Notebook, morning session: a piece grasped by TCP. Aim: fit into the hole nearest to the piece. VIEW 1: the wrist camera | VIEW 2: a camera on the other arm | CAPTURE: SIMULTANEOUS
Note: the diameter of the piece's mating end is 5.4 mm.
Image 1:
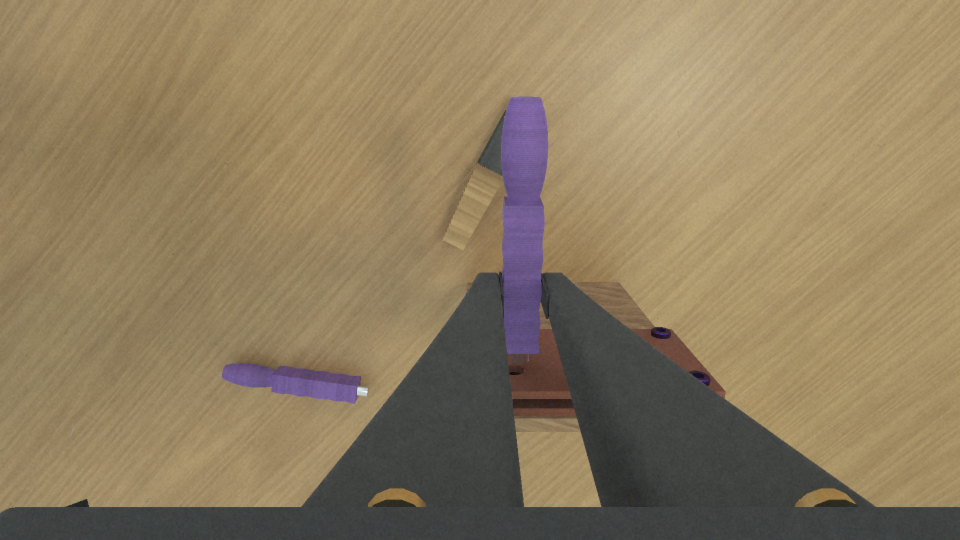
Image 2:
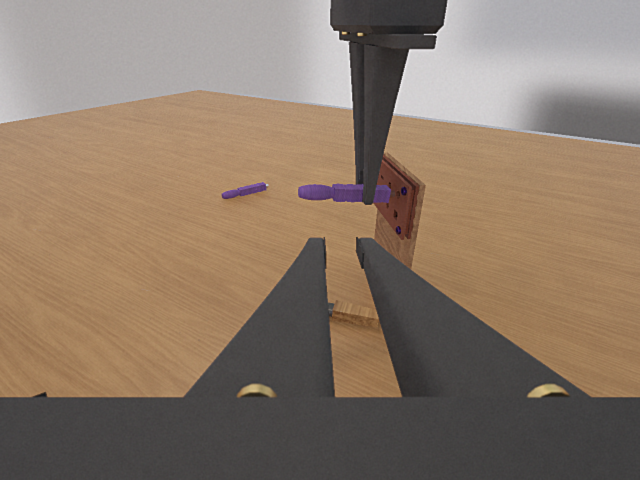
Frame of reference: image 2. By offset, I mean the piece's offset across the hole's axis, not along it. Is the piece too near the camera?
No

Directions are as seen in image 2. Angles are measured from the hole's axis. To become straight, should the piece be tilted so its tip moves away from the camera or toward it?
It should be tilted so its tip moves toward the camera.

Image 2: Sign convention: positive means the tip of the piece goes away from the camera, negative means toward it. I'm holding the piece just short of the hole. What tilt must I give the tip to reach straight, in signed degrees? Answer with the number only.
-3

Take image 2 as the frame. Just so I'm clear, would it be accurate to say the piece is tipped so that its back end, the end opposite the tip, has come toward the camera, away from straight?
Yes

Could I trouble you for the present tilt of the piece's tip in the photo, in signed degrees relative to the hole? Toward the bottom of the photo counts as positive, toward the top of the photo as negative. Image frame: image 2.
+5°
